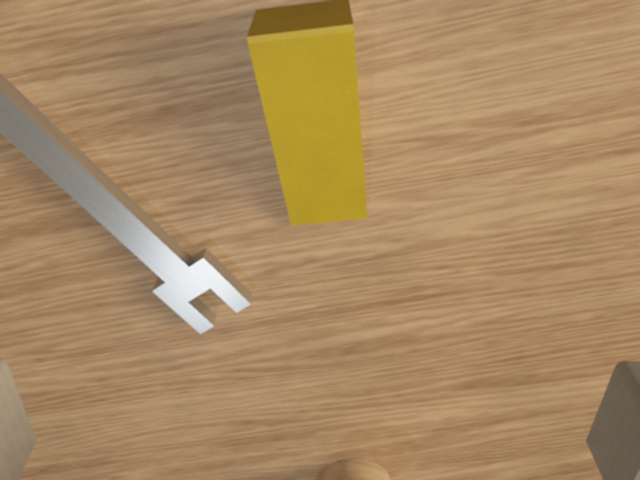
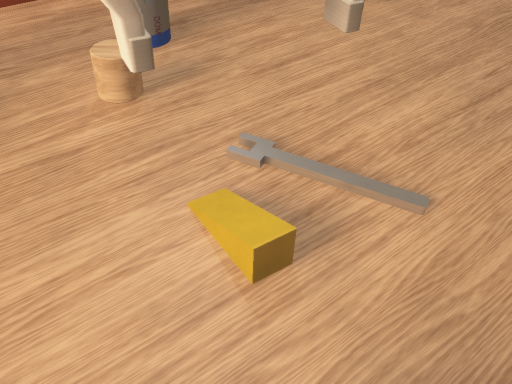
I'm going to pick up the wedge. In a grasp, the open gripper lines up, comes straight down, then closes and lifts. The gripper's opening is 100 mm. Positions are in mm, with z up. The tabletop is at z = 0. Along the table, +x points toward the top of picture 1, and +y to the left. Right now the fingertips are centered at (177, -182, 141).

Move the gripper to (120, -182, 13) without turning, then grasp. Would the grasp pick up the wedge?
No.
